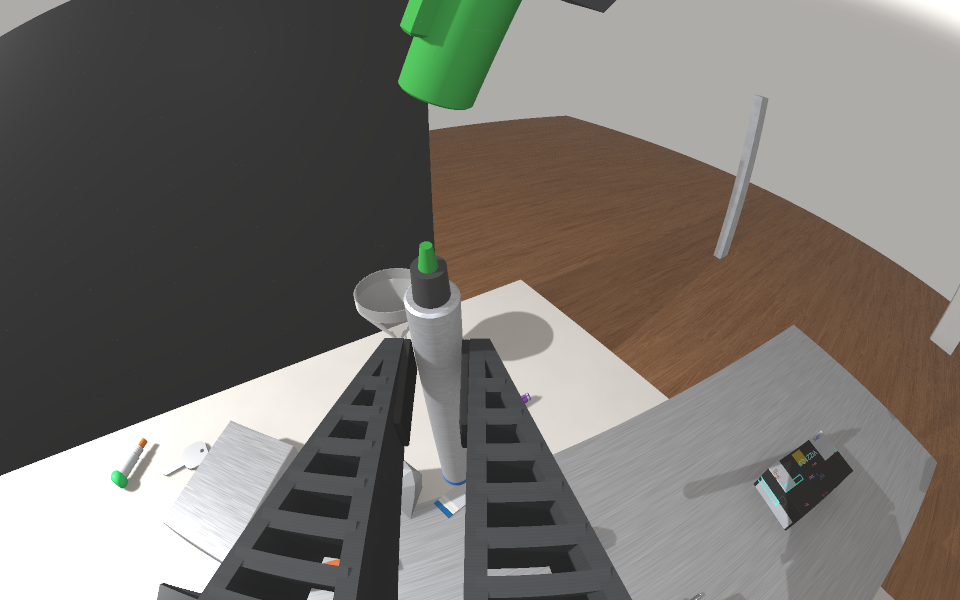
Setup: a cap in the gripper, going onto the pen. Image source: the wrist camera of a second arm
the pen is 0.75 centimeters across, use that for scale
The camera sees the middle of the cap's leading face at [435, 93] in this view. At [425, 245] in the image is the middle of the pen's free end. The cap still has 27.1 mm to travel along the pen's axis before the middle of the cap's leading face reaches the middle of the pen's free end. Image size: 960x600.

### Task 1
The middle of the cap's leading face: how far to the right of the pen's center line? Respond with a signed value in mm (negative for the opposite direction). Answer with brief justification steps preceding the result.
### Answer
Leading end at [435, 93], pen at [425, 245]
Gap along the axis ≈ 27.1 mm
Pushed straight on, it lands at [445, 244]
Its miss has a component of 19.4 px right
Scale that way ≈ 5.73 px/mm
Offset = 19.4 / 5.73 = 3.4 mm
=> 3.4
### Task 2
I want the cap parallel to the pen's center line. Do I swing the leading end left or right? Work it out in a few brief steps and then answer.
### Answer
Leading end at [435, 93]
10 mm back along its center line: [462, 27]
If it were straight, that would be at [432, 23]
The difference has a component of 29.7 px right
At about 7.84 px/mm, that's 29.7 / 7.84 = 3.8 mm
Its back end leans asin(3.8 / 10) = 22° that way, so its leading end points left
=> right
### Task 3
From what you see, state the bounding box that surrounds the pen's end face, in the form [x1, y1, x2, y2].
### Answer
[419, 241, 432, 249]
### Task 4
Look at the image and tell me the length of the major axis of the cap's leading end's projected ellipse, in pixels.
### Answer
79 px
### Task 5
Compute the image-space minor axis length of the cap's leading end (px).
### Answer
23 px
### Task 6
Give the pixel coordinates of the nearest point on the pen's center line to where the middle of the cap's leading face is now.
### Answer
[410, 95]
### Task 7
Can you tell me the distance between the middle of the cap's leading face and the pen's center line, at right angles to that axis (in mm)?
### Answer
3.4 mm
